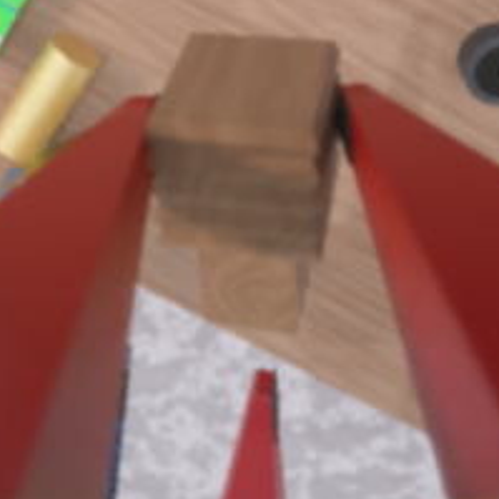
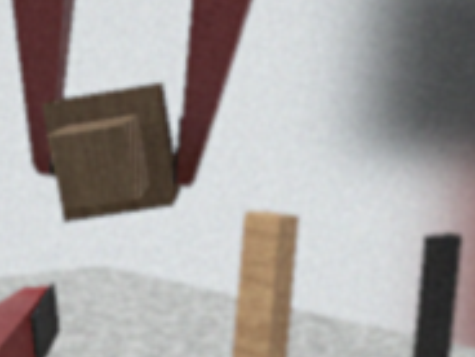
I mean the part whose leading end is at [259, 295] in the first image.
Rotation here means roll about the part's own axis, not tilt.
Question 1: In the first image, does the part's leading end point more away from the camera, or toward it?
away

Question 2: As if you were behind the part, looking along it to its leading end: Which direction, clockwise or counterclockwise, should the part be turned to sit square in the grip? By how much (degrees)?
13° counterclockwise
